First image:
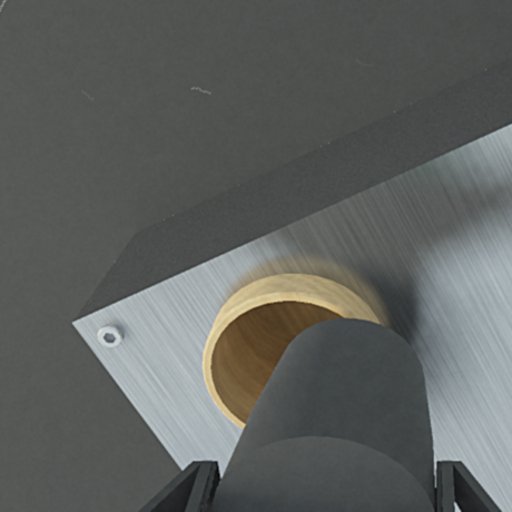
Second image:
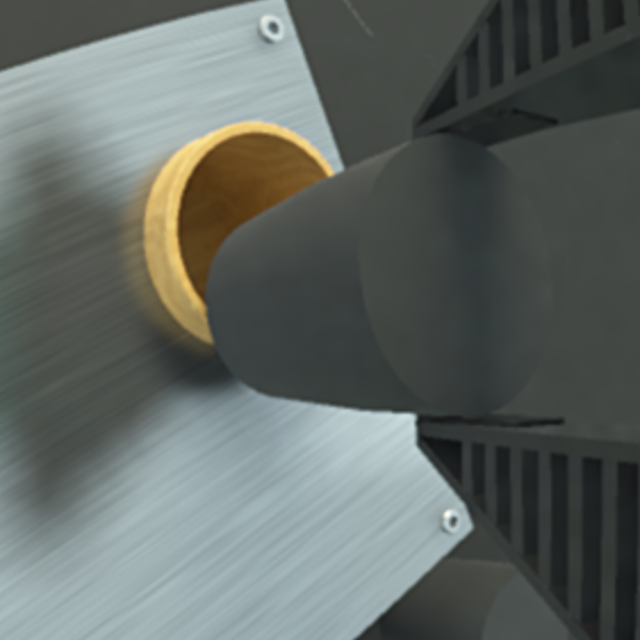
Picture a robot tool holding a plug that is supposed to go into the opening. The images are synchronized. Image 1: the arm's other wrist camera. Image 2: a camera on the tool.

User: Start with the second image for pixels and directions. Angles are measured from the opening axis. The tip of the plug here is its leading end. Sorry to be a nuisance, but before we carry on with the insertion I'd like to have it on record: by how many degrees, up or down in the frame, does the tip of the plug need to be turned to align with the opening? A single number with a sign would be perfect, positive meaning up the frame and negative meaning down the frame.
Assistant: +2°

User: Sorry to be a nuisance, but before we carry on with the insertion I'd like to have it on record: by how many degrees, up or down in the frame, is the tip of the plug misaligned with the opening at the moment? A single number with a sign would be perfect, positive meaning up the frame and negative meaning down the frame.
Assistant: -2°

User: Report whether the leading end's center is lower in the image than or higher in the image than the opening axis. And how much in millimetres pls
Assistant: lower, 11.0 mm

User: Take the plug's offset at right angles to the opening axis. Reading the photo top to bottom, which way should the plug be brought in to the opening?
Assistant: Toward the top

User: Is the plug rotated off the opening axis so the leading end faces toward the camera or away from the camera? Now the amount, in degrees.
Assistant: toward, 1°
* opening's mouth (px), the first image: [293, 372]
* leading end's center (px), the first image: [351, 381]
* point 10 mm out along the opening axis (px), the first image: [286, 406]
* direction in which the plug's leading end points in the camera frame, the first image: [0.04, -0.38, 0.92]
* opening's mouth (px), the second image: [268, 233]
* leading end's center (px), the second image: [284, 306]
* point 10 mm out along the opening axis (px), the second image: [308, 224]
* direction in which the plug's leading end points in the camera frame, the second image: [-0.73, 0.04, 0.68]
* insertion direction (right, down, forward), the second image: [-0.73, 0.00, 0.68]
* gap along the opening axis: 3.5 mm
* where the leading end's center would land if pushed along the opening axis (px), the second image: [271, 307]
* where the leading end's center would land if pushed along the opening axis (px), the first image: [352, 370]
